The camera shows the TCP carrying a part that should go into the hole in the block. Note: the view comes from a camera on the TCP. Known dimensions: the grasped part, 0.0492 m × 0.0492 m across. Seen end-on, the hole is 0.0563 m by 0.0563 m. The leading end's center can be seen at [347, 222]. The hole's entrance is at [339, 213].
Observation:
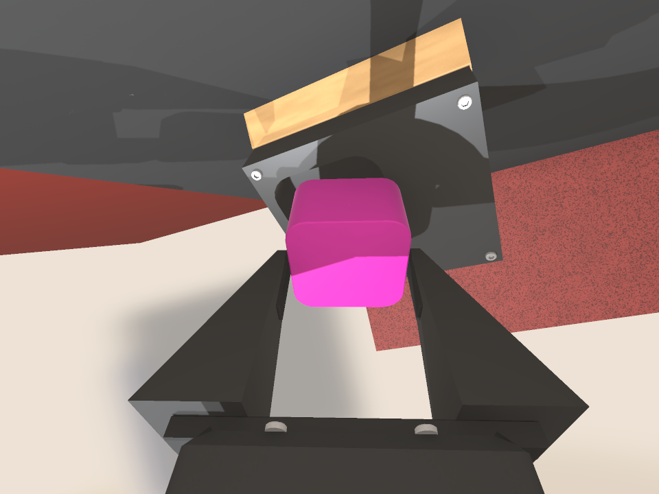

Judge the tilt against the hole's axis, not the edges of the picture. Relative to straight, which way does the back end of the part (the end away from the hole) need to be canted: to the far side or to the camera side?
Far side

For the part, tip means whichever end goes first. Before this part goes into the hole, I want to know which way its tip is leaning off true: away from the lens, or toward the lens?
Away from the lens

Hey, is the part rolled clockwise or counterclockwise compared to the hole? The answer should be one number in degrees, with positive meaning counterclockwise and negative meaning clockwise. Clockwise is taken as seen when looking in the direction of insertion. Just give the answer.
-21

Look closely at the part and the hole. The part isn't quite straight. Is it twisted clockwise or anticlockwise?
clockwise

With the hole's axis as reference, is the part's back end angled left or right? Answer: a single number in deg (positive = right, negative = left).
6
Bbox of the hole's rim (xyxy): [265, 148, 407, 261]
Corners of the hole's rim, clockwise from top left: [265, 184], [373, 148], [407, 241], [314, 261]
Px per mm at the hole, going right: 1.9
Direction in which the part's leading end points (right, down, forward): [0.03, -0.64, 0.77]
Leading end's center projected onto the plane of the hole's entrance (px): [348, 214]
